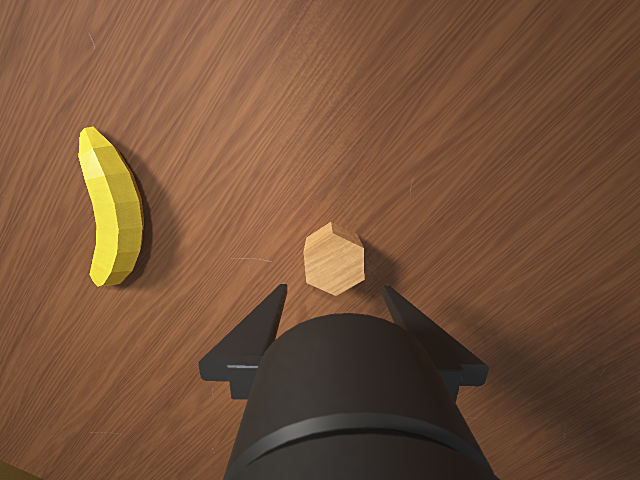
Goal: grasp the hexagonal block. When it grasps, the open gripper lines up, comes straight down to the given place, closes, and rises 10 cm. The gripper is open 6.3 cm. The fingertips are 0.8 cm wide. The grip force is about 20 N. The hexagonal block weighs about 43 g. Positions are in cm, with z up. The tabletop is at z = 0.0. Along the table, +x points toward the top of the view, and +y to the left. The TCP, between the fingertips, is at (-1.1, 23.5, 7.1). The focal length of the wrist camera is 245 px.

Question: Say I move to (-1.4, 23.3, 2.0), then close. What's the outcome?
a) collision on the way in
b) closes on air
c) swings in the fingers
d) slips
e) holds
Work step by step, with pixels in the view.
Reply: Open fingertips: (297, 261) and (370, 263)
Their height above the table: 2.0 cm
Way in: clear.
The fingers overlap it by 1.7 cm from their tips.
Width at the pads: 4.7 cm
Once gripped, the pads press on it about 5° from head-on.
Weight: about 43 g
Center of mass: (333, 257), 0.4 cm horizontally from the middle of where it's gripped
The pads can hold that.
Answer: e

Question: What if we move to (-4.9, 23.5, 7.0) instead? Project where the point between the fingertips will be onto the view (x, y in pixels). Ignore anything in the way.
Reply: (333, 335)

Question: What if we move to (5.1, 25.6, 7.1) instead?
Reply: (301, 195)

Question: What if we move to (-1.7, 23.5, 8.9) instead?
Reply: (336, 312)

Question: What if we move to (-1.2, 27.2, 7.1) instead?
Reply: (279, 290)

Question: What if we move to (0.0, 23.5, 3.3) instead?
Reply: (332, 252)

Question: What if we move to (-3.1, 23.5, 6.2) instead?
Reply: (333, 308)

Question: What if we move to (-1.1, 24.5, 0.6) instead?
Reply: (320, 253)

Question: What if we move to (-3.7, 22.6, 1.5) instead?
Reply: (341, 284)
